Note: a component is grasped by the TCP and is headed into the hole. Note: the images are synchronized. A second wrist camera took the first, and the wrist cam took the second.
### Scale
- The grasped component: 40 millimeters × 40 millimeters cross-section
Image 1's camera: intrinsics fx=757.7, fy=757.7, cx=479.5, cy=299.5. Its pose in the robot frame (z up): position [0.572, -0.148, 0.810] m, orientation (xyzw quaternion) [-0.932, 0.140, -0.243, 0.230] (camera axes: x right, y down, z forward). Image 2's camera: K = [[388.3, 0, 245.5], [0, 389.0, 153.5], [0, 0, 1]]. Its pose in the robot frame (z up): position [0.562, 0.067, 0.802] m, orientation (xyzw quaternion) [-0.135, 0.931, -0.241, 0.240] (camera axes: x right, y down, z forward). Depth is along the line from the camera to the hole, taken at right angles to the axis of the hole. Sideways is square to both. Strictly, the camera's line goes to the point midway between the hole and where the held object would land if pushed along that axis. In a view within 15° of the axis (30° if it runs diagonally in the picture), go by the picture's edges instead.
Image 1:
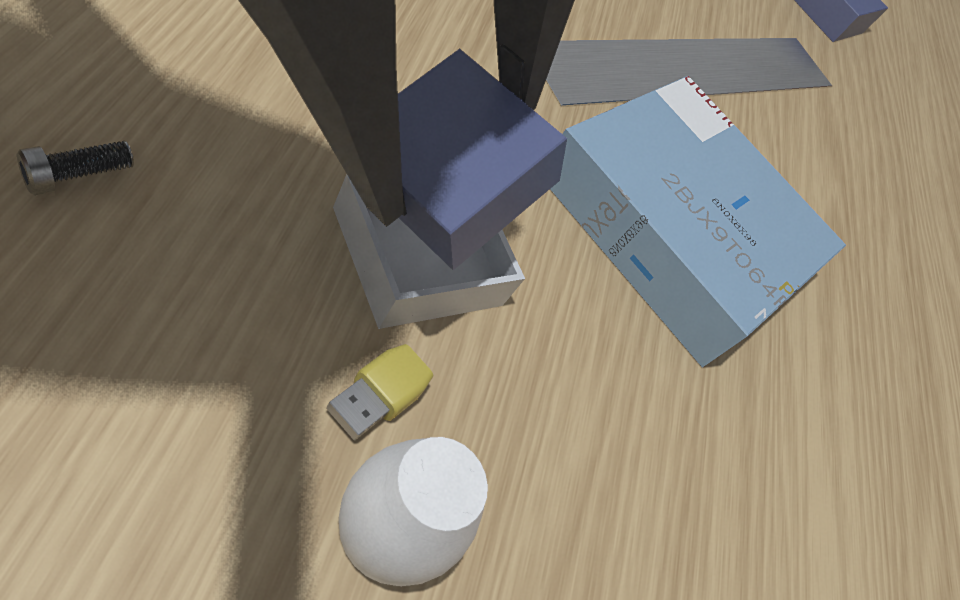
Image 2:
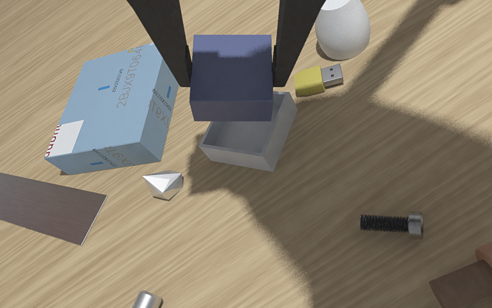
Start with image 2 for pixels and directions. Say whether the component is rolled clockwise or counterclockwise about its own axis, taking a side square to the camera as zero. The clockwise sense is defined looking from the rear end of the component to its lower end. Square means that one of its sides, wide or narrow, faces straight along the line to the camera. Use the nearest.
clockwise

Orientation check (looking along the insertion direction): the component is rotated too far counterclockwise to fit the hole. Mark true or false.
True

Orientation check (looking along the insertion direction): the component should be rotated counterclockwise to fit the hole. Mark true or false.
False
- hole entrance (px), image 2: [243, 119]
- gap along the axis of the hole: 27 mm
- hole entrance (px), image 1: [437, 226]
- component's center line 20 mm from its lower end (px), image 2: [231, 66]
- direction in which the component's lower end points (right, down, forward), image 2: [0.00, 0.40, 0.92]

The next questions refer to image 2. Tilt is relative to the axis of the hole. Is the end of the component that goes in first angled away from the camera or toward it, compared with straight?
away

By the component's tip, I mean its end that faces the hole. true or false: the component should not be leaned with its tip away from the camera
true

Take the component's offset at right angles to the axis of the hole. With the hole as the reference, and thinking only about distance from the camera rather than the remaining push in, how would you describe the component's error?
Closer to the camera than the target

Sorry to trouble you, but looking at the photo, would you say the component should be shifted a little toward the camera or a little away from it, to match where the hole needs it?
away
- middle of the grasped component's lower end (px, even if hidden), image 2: [233, 89]
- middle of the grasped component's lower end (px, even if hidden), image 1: [457, 179]
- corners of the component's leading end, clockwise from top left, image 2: [198, 59], [268, 59], [270, 121], [195, 121]
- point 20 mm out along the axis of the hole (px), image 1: [461, 187]
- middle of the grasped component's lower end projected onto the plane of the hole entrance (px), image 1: [425, 233]

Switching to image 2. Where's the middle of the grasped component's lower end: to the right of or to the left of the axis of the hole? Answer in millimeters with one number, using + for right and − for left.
+4

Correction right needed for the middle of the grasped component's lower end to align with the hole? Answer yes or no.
no
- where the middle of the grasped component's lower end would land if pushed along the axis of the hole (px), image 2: [251, 117]

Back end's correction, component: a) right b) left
b

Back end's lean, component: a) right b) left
a
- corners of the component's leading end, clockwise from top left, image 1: [357, 176], [461, 98], [557, 181], [453, 269]
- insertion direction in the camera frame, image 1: [-0.39, 0.50, 0.78]
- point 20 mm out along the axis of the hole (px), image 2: [229, 98]
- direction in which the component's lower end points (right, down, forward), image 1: [0.00, 0.40, 0.92]
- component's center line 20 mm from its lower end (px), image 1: [455, 136]

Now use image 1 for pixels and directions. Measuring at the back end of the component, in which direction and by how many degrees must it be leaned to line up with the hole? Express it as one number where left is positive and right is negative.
-17°

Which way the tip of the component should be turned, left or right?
It should be turned to the left.
